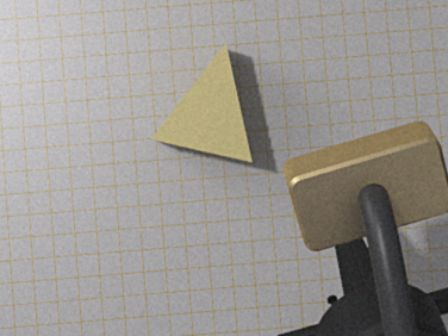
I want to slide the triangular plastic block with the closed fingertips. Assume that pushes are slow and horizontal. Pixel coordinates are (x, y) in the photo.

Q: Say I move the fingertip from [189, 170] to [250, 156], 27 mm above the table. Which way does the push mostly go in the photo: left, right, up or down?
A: right

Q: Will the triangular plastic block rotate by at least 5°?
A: Yes
